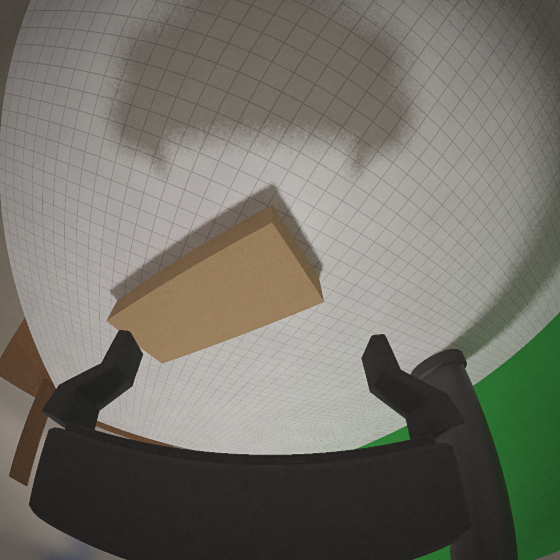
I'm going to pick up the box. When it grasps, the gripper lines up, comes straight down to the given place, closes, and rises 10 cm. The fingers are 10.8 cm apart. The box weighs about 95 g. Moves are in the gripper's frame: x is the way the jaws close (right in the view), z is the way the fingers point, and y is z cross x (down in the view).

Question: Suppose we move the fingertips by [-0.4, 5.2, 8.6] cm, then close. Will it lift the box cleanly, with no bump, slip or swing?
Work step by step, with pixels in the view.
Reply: Open fingertips: [188, 299] and [319, 300]
Their height above the table: 1.4 cm
Way in: a finger hits the box at [187, 318].
Answer: No
